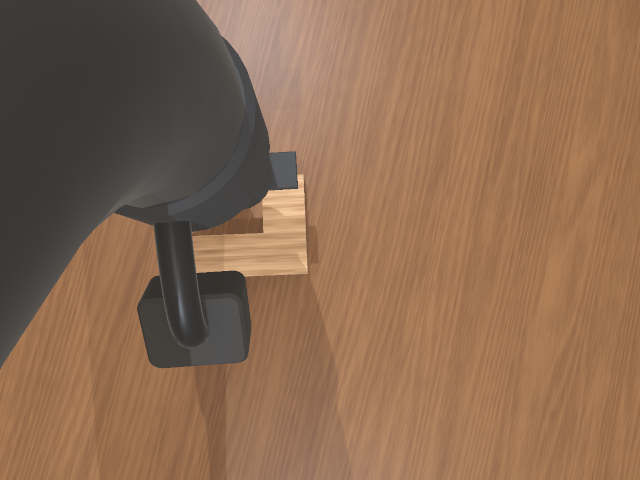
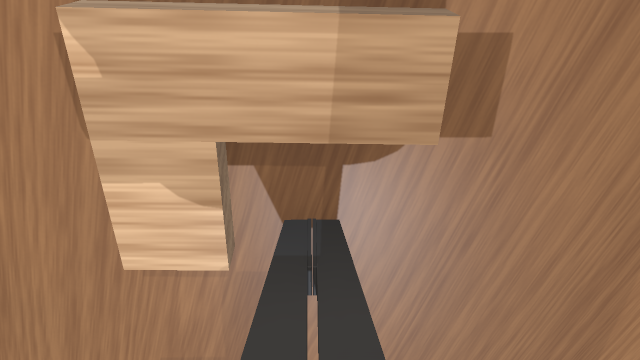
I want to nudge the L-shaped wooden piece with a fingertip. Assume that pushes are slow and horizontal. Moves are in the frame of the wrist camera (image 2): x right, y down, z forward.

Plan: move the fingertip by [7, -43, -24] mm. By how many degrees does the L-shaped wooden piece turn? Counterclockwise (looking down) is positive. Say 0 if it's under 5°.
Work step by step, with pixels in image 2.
The push goes from [311, 231] to [342, 45].
In image 2, it goes mostly up.
The center of mass is at [232, 119].
The push's line passes right of the center of mass.
Pushing up, right of the center of mass, turns it counterclockwise.
Answer: 29
